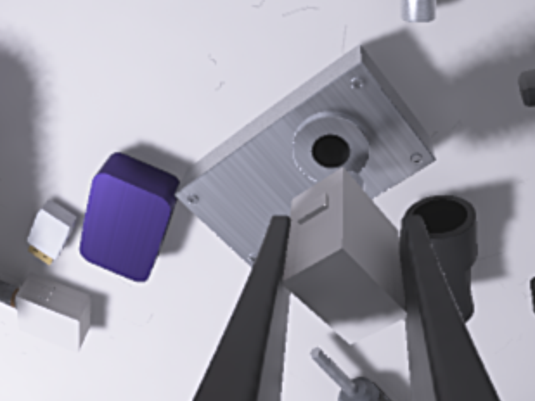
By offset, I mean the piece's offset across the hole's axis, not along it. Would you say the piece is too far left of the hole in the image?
No

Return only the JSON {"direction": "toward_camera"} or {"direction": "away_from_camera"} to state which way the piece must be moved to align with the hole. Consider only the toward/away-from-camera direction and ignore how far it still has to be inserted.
{"direction": "toward_camera"}

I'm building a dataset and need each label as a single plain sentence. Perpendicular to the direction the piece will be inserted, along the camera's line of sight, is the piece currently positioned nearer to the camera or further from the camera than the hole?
It is positioned further from the camera.
